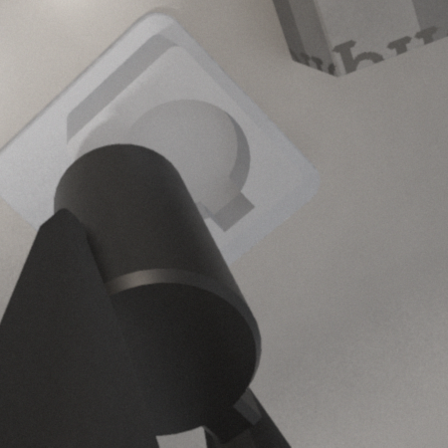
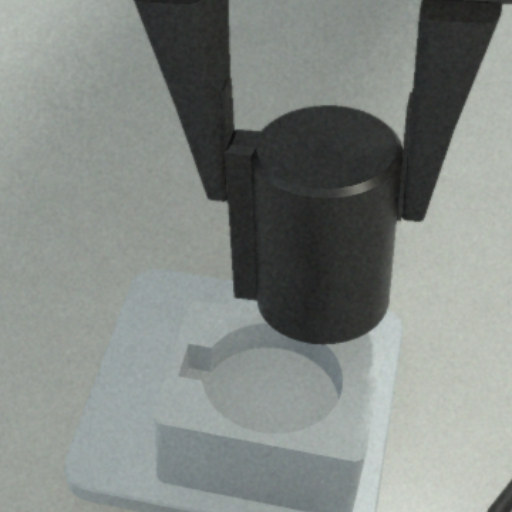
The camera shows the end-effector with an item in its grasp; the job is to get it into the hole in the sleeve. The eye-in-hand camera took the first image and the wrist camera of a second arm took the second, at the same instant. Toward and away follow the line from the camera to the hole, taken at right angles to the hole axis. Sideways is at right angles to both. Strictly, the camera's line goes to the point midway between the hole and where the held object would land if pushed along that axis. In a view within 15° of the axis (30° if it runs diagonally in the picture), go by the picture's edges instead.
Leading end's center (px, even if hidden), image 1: (119,201)
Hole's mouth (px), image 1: (184,162)
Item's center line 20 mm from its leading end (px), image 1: (134,260)
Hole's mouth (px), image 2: (272,376)
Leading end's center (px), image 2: (322,300)
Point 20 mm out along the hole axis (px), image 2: (278,316)
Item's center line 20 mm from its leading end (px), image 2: (324,231)
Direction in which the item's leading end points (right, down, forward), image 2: [0.07, 0.66, 0.74]
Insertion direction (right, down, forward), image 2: [-0.01, 0.62, 0.79]
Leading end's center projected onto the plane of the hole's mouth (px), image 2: (318,331)
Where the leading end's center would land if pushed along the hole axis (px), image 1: (114,182)

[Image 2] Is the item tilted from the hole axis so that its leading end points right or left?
Right

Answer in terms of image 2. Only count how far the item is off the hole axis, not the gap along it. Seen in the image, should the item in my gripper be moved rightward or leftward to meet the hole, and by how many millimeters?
Leftward, 9 mm

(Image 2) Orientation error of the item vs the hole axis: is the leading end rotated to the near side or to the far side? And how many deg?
3° to the near side

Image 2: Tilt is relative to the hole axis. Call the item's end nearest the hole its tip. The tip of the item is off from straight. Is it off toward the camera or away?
toward

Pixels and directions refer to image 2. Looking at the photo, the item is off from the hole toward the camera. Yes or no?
No

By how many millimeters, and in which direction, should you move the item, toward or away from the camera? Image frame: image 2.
15 mm toward the camera

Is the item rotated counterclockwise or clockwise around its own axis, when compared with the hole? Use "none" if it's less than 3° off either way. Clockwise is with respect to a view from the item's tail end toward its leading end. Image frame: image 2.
none
